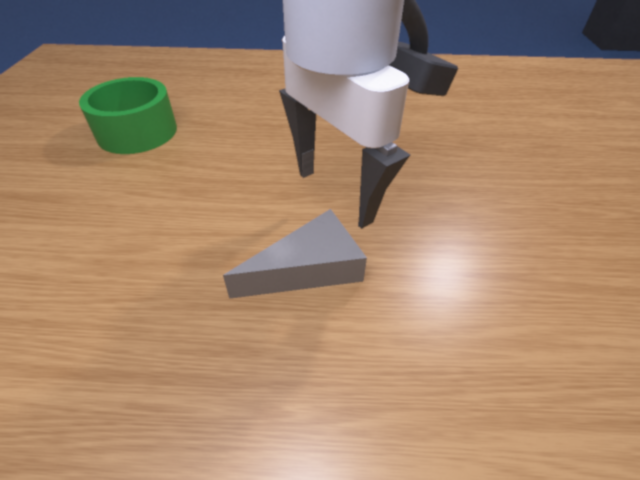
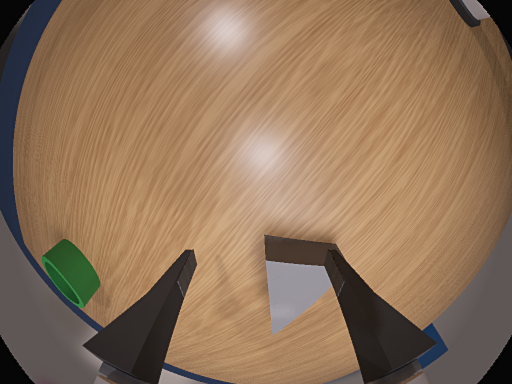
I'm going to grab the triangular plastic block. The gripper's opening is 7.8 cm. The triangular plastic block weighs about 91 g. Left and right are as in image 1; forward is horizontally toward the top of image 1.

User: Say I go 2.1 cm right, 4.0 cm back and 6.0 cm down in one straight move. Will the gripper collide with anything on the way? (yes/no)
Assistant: yes
